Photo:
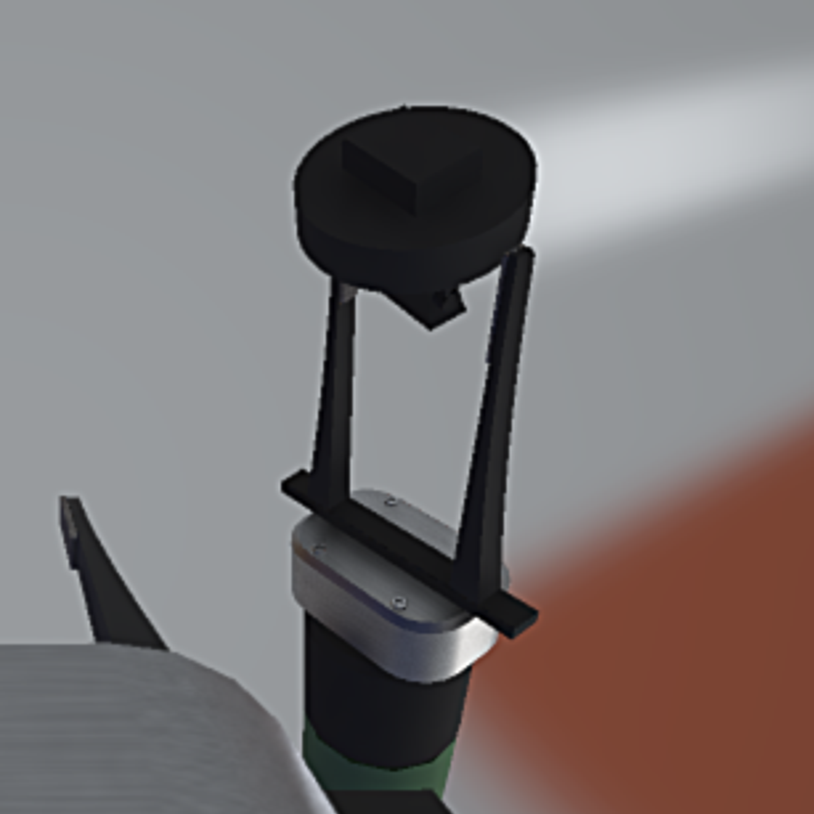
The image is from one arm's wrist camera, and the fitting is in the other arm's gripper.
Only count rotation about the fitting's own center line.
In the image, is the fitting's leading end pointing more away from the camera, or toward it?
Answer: Toward
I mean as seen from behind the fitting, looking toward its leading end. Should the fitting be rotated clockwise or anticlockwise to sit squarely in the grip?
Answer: Clockwise
